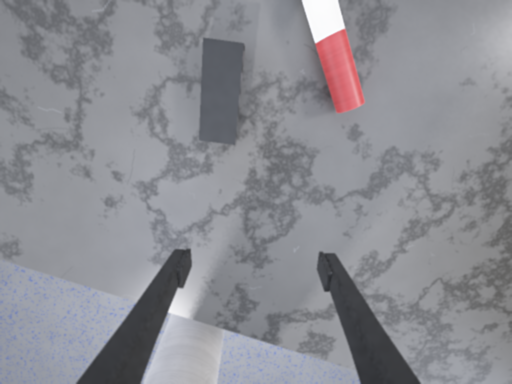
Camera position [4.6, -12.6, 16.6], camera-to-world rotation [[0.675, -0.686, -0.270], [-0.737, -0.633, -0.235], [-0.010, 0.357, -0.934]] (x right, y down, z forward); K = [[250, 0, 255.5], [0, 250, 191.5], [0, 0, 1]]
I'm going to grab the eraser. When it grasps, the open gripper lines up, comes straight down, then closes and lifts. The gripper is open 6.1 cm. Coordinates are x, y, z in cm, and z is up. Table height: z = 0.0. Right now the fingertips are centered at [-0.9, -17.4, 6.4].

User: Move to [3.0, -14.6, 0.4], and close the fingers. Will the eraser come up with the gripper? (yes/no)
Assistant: no

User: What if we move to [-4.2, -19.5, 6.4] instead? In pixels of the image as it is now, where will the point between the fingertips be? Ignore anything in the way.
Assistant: [241, 317]

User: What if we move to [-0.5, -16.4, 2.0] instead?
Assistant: [248, 203]
